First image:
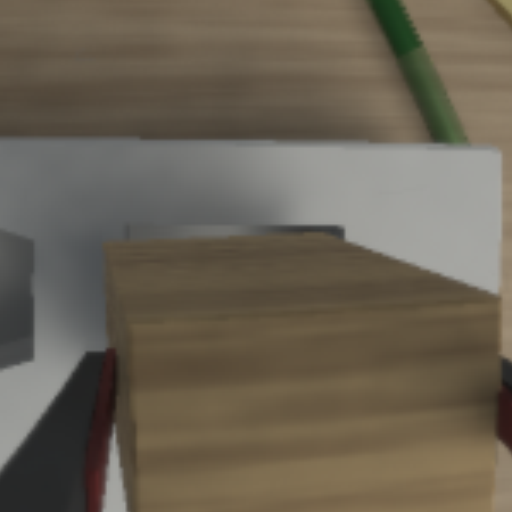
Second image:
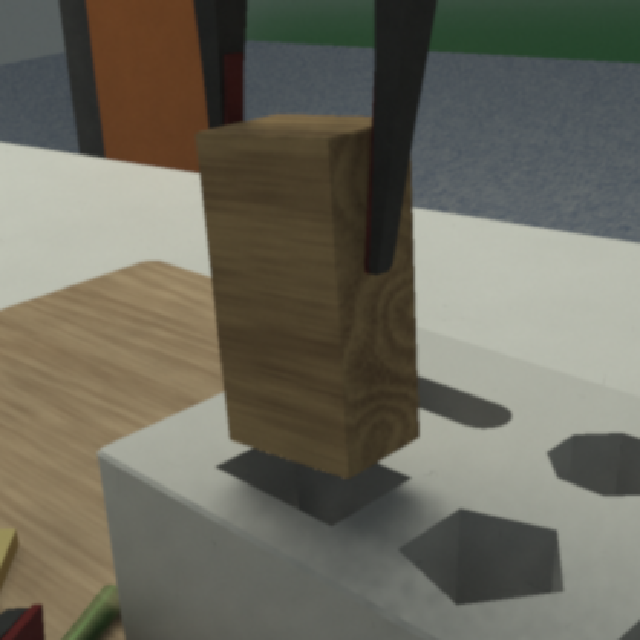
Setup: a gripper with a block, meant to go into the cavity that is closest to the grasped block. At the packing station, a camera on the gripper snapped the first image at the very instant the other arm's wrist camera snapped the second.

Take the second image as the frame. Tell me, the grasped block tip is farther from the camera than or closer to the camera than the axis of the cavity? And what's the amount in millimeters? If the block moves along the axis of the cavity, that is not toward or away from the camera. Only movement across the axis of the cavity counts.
2.8 mm closer
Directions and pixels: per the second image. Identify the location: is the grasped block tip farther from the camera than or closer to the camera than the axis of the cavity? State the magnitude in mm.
2.8 mm closer
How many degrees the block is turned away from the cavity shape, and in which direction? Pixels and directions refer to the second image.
3° counterclockwise
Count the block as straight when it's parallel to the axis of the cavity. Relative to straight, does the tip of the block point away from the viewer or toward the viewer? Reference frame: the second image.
toward
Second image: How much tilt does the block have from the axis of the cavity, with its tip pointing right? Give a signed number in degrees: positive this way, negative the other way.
2
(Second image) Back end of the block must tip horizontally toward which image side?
Right
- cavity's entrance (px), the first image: [234, 303]
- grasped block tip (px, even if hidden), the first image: [215, 312]
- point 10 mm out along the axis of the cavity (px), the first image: [239, 311]
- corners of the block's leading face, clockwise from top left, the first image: [105, 244], [318, 234], [319, 375], [111, 388]
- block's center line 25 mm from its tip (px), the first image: [241, 342]
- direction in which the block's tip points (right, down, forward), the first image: [-0.07, -0.06, 1.00]
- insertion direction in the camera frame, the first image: [0.02, -0.03, 1.00]
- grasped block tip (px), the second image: [323, 440]
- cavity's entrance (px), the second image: [311, 472]
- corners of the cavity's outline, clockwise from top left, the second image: [214, 466], [294, 426], [412, 477], [331, 526]
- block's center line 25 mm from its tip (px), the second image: [315, 339]
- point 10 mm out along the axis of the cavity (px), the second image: [310, 436]
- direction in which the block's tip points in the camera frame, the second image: [0.09, 0.91, 0.41]
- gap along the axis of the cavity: 10.3 mm
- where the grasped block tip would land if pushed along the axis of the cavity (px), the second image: [324, 477]
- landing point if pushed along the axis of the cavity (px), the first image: [212, 303]
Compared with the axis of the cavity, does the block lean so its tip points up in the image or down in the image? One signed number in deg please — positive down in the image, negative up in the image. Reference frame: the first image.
-2
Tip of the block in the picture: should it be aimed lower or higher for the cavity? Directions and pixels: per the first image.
lower
